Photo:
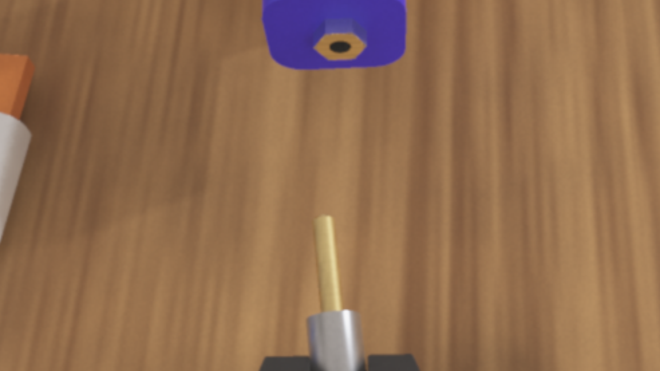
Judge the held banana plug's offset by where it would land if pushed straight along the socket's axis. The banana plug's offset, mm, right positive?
-3.6 mm
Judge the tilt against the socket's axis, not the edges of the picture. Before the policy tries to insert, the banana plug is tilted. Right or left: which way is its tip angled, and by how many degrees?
Left, 5 degrees
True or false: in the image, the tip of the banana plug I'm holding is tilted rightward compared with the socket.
False
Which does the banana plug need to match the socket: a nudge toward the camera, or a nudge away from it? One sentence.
It needs a nudge away from the camera.
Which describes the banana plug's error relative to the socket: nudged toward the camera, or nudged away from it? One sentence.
It's nudged toward the camera.
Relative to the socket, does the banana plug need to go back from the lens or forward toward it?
Back from the lens, 3.5 mm.
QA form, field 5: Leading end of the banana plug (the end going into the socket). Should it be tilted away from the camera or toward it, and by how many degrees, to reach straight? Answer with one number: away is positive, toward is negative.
4°
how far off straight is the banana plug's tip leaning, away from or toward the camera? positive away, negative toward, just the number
-4°
